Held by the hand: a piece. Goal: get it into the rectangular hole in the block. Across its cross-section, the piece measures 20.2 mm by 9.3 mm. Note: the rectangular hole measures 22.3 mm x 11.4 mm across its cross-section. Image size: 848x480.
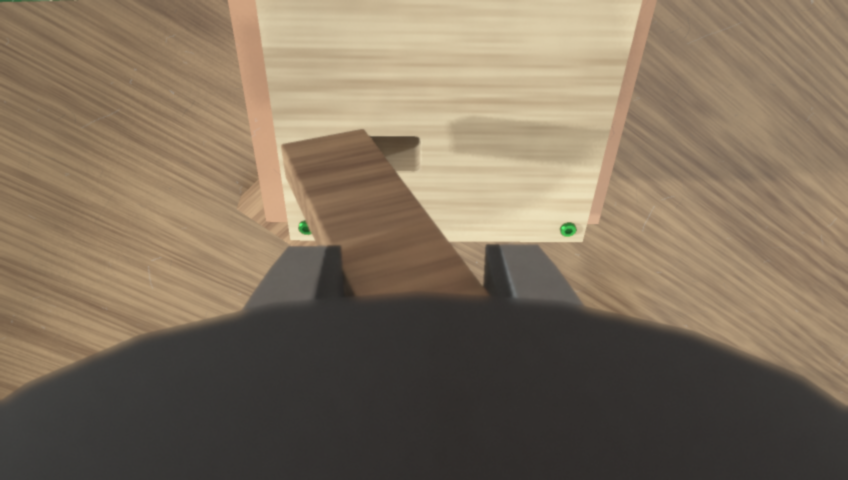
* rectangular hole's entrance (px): (379, 154)
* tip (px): (325, 153)
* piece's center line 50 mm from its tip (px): (399, 277)
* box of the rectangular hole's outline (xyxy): [337, 136, 420, 172]
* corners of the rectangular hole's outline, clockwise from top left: (337, 136), (420, 137), (420, 172), (340, 171)
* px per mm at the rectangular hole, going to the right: 3.7
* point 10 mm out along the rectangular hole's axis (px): (378, 175)
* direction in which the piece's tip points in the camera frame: [-0.38, -0.54, 0.76]
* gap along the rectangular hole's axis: 20 mm
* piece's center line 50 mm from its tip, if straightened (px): (297, 308)
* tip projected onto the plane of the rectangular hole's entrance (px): (332, 112)

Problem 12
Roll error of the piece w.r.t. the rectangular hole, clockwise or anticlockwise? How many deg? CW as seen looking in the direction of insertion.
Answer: anticlockwise, 1 deg

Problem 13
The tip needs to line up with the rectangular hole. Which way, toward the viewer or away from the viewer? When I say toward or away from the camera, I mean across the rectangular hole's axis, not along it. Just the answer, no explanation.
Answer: away

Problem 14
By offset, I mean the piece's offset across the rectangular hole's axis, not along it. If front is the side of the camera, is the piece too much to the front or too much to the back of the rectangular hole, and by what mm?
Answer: Too much to the front, 11 mm.

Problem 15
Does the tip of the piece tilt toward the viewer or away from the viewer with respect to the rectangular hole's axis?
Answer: away

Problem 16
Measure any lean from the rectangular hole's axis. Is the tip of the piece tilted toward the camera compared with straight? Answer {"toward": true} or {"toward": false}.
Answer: {"toward": false}

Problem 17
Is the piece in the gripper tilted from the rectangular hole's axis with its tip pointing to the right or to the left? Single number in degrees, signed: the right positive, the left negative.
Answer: -20

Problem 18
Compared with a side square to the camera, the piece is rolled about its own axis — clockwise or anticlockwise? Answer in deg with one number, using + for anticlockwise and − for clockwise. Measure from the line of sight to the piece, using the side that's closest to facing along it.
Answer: -22
